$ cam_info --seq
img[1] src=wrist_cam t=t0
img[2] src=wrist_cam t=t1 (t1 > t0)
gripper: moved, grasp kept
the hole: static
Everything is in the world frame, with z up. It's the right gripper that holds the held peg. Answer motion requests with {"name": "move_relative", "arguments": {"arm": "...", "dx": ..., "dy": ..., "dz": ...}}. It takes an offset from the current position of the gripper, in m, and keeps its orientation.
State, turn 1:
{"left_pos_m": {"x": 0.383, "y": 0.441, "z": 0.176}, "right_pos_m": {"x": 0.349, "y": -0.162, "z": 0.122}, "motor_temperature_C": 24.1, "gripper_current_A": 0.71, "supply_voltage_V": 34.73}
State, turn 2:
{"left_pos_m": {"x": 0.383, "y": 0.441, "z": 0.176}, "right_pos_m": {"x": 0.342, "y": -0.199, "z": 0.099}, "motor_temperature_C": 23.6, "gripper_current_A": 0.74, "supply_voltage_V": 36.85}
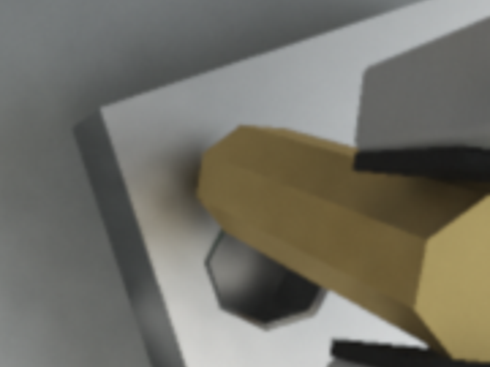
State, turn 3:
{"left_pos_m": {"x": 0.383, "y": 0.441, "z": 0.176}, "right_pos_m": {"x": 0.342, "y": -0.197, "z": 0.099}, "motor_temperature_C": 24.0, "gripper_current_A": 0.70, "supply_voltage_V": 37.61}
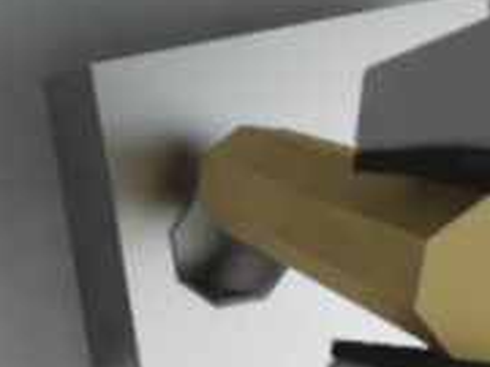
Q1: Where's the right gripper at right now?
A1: {"x": 0.342, "y": -0.197, "z": 0.099}

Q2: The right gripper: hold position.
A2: {"name": "move_relative", "arguments": {"arm": "right", "dx": 0.000, "dy": 0.000, "dz": 0.000}}
